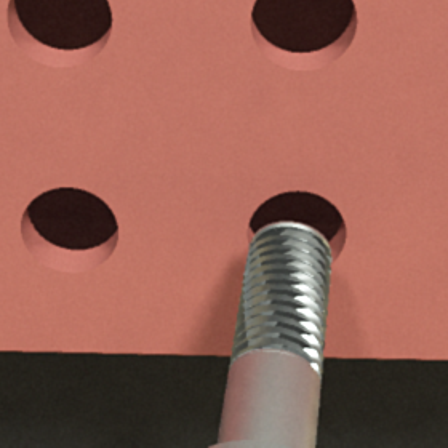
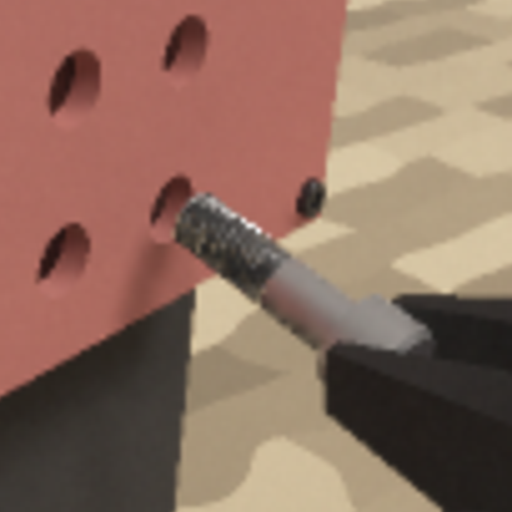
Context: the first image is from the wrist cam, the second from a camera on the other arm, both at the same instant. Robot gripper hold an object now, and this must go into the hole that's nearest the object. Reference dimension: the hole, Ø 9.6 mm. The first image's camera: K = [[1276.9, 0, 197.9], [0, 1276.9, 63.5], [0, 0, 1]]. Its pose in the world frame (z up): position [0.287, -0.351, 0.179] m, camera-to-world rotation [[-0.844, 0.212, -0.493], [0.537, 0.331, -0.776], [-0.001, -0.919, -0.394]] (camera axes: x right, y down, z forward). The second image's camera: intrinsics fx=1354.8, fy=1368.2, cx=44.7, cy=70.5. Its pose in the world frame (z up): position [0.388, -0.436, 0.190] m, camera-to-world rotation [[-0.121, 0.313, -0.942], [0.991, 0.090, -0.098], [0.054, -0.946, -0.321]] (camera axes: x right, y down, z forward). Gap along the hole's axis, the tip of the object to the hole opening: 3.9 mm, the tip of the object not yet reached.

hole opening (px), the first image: (296, 234)
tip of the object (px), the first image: (290, 250)
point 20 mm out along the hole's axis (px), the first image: (305, 360)
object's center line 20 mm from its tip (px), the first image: (269, 422)
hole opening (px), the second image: (171, 209)
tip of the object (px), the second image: (192, 216)
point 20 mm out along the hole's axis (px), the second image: (301, 260)
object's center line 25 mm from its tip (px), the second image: (340, 329)
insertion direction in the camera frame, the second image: [-0.75, -0.25, 0.61]
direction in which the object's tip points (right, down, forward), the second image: [-0.64, -0.47, 0.60]
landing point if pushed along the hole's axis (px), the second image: (168, 207)
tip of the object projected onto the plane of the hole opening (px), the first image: (289, 229)

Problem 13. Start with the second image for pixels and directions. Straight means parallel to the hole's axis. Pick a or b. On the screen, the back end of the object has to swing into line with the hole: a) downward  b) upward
b

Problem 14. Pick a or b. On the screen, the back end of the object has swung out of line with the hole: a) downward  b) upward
a
